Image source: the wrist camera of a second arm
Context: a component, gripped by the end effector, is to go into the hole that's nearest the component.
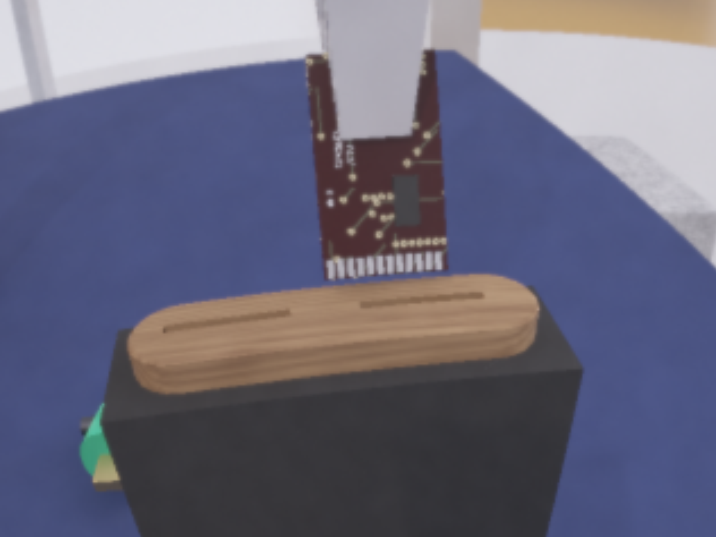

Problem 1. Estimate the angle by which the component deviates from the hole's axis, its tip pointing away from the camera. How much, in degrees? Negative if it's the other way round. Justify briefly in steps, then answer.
If it were straight, the component would be seen about 61° from end-on
It's seen about 82° from end-on
Its tail end leans 82 - 61 = 21° away from the camera, so its tip points towards the camera
Answer: -21
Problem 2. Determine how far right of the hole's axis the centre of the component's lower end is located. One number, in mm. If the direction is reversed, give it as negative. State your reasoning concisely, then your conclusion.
Tip at (386, 274), hole at (422, 299)
Gap along the axis ≈ 6.0 mm
Pushed straight in, it lands at (386, 299)
Its miss has a component of 35.9 px left
Scale that way ≈ 4.8 px/mm
Offset = 35.9 / 4.8 = 7.5 mm
Answer: -7.5
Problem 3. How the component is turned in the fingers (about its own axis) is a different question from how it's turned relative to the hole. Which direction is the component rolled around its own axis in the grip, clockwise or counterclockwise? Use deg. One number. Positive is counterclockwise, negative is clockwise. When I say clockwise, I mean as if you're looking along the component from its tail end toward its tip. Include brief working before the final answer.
Across its tip, its midline runs from (324, 280) to (447, 270)
Square in the fingers, that would run from (324, 280) to (447, 270)
So it's rolled about 0°
Answer: 0
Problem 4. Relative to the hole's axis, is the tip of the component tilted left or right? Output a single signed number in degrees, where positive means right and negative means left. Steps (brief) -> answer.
Tip at (386, 274)
20 mm back along its center line: (380, 177)
If it were straight, that would be at (385, 185)
The difference has a component of 6.6 px left
At about 5.17 px/mm, that's 6.6 / 5.17 = 1.3 mm
Its tail end leans asin(1.3 / 20) = 4° that way, so its tip points right
Answer: 4
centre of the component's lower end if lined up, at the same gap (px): (423, 274)
